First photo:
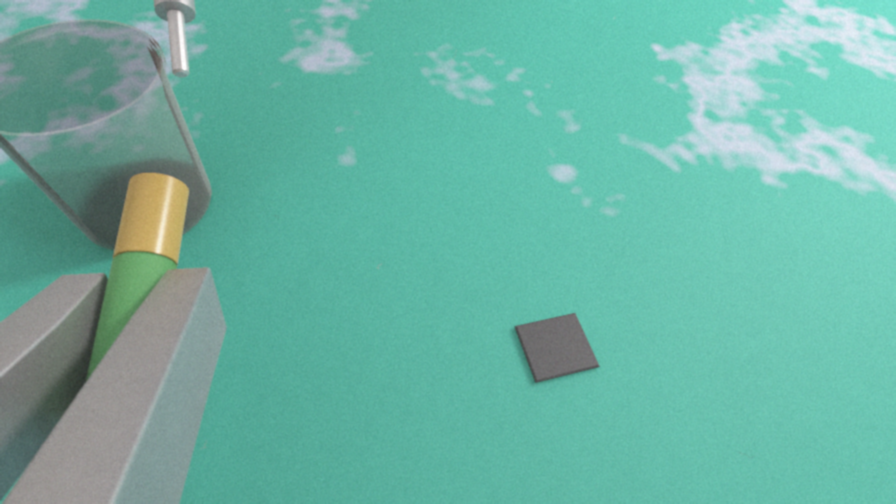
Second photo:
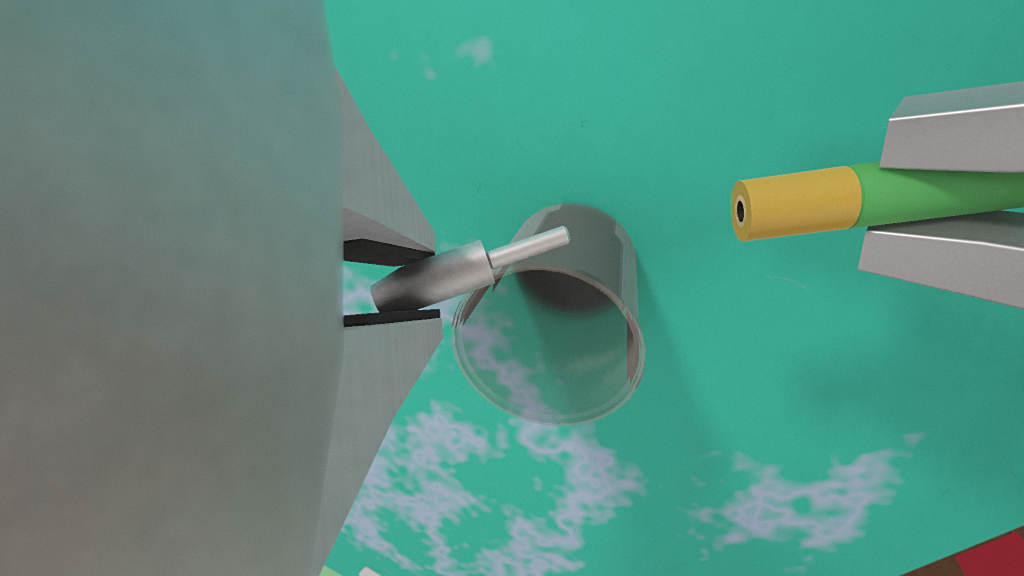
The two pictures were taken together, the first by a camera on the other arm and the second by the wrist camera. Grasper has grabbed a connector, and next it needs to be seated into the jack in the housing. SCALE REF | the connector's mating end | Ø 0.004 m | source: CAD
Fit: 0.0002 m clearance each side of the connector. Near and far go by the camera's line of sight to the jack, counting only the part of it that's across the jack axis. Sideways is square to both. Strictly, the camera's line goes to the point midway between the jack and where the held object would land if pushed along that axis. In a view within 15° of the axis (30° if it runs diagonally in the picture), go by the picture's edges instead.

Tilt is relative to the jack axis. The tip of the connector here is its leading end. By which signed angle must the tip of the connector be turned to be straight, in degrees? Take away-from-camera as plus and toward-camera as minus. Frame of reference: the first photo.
-11°

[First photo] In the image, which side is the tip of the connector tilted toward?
Right

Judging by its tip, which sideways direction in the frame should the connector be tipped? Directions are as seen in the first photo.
Left
